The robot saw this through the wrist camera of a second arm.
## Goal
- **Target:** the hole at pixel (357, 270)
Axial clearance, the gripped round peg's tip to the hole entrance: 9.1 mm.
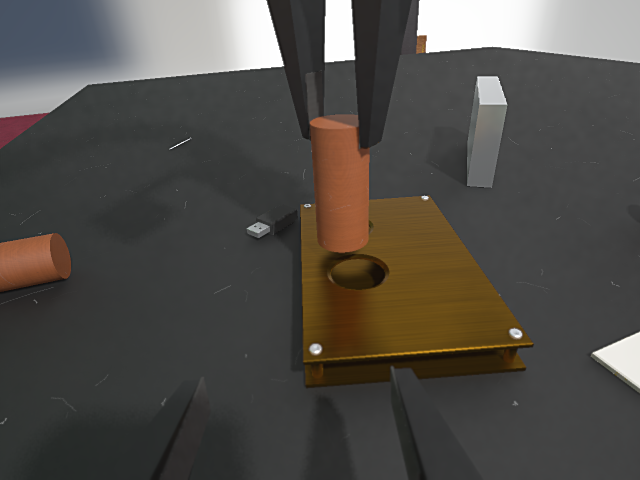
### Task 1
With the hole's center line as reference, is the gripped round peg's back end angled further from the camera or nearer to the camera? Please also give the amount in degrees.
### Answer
Further, 1 deg
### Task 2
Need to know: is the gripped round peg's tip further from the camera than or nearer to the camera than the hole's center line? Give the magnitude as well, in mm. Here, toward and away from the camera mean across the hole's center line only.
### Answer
Further, 19.4 mm
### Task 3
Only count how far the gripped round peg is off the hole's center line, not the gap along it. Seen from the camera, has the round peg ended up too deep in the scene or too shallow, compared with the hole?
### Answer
Too deep
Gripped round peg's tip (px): (342,238)
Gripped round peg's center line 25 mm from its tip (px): (341,199)
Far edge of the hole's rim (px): (357,255)
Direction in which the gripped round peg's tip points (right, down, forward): [0.05, 0.86, 0.50]
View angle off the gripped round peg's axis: 60 deg
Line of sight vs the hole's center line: 54 deg
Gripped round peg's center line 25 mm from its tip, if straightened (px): (341,199)
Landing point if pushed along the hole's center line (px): (343,251)
